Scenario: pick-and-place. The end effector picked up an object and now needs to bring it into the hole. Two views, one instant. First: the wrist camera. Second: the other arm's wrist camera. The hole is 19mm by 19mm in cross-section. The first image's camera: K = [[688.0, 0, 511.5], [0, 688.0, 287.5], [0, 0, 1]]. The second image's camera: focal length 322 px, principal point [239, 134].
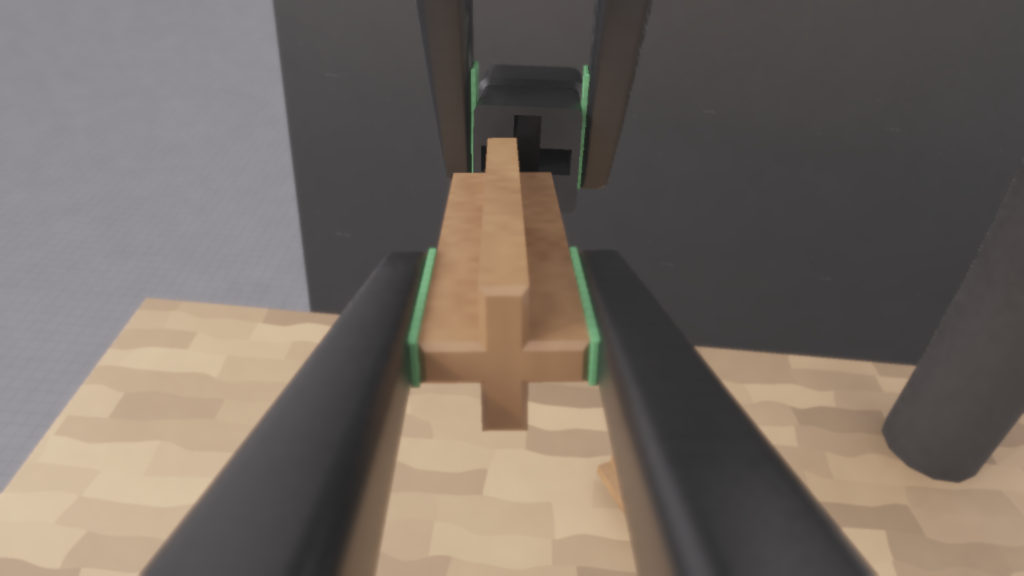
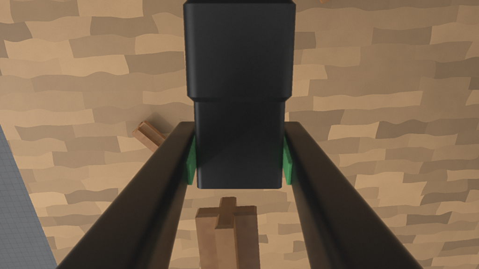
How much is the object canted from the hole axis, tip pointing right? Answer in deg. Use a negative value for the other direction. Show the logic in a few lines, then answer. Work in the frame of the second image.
Tip at [226, 209]
10 mm back along its center line: [228, 237]
If it were straight, that would be at [226, 237]
The difference has a component of 2.2 px right
At about 3.16 px/mm, that's 2.2 / 3.16 = 0.7 mm
Its back end leans asin(0.7 / 10) = 4° that way, so its tip points left
Final answer: -4
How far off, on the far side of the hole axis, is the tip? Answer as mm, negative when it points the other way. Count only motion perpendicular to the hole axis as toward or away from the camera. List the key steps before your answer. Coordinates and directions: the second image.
The second image: tip at [226, 209], hole at [239, 172]
The first image: tip at [502, 184], hole at [526, 160]
Let g be the gap along the axis, d the offset away from the second image's camera, and s the offset to the right in the second image
s ≈ -4.0 mm
In the second image it looks 11.5 mm out along the axis: 0.92 g - 0.39 d - 0.01 s = 11.5
In the first image it looks 5.2 mm out along the axis: 0.27 g + 0.96 d - 0.06 s = 5.2
Solving: g = 13.1 mm, d = 1.5 mm
Final answer: 1.5
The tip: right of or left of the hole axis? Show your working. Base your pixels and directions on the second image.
Tip at [226, 209], hole at [239, 172]
Gap along the axis ≈ 13.1 mm
Pushed straight in, it lands at [225, 170]
Its miss has a component of 13.7 px left
Scale that way ≈ 3.4 px/mm
Offset = 13.7 / 3.4 = 4.0 mm
Final answer: left
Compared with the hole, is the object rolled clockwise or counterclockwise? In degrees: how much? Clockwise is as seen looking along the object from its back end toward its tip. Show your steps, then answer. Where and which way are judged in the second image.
Across its tip, its midline runs from [198, 210] to [254, 208]
Matched to the hole, that would run from [198, 211] to [254, 207]
So it's rolled about 2° counterclockwise
Final answer: 2 degrees counterclockwise
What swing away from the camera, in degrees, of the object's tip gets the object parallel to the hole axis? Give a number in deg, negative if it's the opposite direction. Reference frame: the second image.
-1
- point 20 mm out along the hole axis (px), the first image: [522, 190]
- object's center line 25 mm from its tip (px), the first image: [502, 231]
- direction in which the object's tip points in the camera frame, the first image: [-0.02, -0.44, 0.90]
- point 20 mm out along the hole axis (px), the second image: [239, 231]
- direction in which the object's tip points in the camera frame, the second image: [-0.07, -0.96, -0.27]
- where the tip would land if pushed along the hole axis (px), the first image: [506, 165]
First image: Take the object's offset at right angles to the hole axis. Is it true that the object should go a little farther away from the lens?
No
